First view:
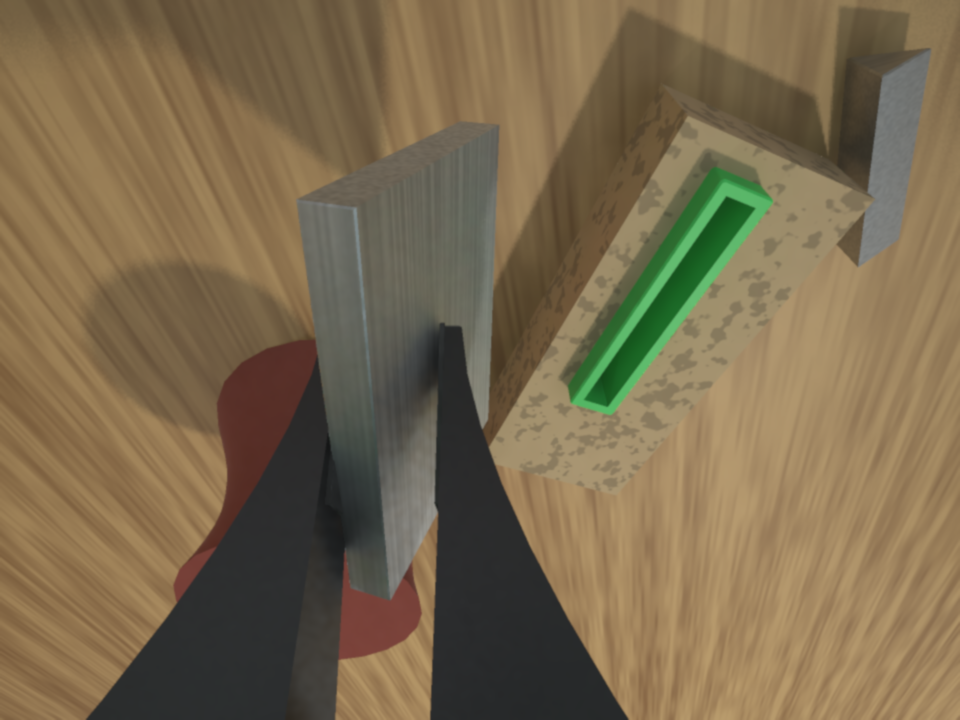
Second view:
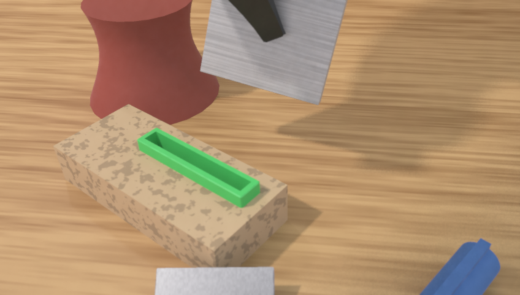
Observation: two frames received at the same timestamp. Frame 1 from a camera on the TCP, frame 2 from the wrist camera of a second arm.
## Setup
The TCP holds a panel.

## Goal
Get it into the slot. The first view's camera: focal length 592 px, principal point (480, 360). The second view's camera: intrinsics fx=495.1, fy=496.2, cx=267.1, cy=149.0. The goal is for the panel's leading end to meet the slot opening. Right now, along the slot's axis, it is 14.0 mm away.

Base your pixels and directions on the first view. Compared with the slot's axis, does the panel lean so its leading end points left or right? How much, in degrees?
15° right

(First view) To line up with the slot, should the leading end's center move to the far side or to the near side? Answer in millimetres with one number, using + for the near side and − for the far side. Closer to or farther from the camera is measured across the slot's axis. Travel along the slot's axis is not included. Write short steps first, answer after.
The first view: leading end at (476, 289), slot at (658, 316)
The second view: leading end at (259, 86), slot at (194, 158)
Let g be the gap along the axis, d the offset away from the first view's camera, and s the offset to the right in the first view
s ≈ -31.7 mm
In the first view it looks -15.4 mm out along the axis: 0.63 g + 0.76 d + 0.15 s = -15.4
In the second view it looks 32.0 mm across the axis (right is positive): -0.97 d - 0.23 s = 32.0
Solving: g = 13.8 mm, d = -25.5 mm
So: -25.5

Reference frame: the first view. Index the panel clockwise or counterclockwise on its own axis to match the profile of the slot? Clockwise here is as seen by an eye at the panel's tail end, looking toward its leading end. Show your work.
Across its leading end, its midline runs from (459, 286) to (493, 291)
Matched to the slot, that would run from (460, 280) to (491, 297)
So it's rolled about 21° counterclockwise
So: Clockwise

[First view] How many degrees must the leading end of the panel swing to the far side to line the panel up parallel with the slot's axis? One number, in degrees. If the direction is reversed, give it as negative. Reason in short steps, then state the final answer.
Leading end at (476, 289)
30 mm back along its center line: (401, 380)
If it were straight, that would be at (475, 414)
The difference has a component of 40.0 px to the near side
At about 5.86 px/mm, that's 40.0 / 5.86 = 6.8 mm
Its tail end leans asin(6.8 / 30) = 13° that way, so its leading end points to the far side
So: -13

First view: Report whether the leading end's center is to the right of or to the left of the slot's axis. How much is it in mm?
31.7 mm left
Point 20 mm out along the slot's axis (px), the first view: (684, 381)
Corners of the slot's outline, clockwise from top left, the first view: (726, 195), (756, 208), (607, 407), (583, 400)
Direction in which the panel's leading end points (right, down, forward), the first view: [0.32, -0.49, 0.81]
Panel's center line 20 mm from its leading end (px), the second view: (269, 40)
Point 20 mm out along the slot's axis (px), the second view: (188, 117)
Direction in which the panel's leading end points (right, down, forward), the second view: [-0.21, 0.90, 0.38]
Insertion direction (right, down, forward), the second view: [0.02, 0.79, 0.62]
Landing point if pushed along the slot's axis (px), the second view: (260, 113)
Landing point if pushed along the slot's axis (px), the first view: (476, 248)

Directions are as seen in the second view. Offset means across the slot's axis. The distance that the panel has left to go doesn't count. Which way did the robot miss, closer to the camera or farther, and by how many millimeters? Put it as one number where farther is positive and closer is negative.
+28.0 mm

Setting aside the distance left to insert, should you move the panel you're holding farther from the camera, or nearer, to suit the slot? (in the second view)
Nearer

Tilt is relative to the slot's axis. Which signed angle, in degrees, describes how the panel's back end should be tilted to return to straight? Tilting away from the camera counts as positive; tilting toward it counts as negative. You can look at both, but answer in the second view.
-14°

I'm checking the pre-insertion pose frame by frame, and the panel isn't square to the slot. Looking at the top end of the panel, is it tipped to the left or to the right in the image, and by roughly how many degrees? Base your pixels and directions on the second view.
To the right, about 15°

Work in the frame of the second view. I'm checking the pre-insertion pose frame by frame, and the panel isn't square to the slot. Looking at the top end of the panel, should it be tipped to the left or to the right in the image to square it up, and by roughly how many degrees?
To the left, about 15°
